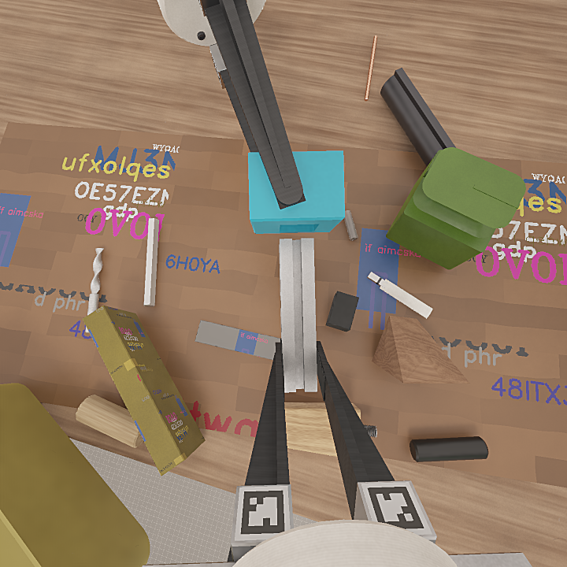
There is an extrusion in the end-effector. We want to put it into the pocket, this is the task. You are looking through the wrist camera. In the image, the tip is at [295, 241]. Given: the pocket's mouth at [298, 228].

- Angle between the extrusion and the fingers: 70°
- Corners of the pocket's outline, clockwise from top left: [280, 225], [319, 224], [314, 231], [279, 232]
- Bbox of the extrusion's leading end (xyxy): [278, 238, 313, 243]
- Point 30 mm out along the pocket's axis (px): [299, 281]

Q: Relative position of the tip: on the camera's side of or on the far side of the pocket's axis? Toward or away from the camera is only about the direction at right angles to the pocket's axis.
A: Far side
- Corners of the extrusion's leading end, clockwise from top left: [279, 238], [313, 238], [309, 243], [278, 243]
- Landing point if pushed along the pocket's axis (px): [295, 233]
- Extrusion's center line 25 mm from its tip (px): [296, 281]
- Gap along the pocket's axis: 4.7 mm
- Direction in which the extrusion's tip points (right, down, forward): [-0.02, -1.00, 0.00]
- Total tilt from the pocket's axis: 0°
